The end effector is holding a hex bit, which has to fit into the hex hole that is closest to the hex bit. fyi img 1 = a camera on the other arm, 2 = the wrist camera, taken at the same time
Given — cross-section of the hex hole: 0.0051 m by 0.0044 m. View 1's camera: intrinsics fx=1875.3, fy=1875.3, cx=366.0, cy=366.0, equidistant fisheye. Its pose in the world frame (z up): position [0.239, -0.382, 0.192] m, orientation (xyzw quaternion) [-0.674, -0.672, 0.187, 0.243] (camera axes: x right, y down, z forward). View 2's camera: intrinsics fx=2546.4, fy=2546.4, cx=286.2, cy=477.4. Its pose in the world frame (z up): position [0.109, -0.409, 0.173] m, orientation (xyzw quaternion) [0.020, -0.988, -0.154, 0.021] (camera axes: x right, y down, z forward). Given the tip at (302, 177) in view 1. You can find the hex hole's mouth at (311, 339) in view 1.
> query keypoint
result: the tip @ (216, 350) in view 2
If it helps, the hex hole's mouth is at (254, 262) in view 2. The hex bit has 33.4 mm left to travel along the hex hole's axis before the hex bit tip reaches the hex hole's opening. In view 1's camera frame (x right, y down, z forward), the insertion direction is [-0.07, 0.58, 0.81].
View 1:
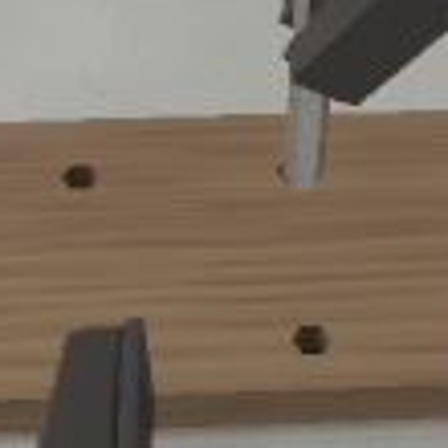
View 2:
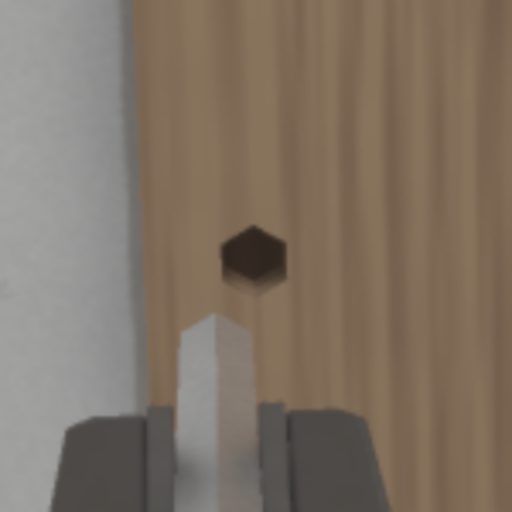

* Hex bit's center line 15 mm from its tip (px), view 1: (310, 80)
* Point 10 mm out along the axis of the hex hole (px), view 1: (316, 289)
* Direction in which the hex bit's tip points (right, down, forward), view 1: [-0.08, 0.57, 0.82]
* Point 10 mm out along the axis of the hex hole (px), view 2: (257, 297)
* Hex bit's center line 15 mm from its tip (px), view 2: (217, 432)
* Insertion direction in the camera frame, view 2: [-0.04, -0.30, 0.95]
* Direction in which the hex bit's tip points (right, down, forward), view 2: [-0.03, -0.31, 0.95]
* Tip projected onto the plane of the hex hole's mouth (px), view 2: (211, 221)
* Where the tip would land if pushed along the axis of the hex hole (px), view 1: (290, 358)

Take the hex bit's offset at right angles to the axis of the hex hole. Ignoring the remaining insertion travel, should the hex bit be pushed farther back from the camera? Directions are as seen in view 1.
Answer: Yes.

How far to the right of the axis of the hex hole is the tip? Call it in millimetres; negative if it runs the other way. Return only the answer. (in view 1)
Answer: -2.5
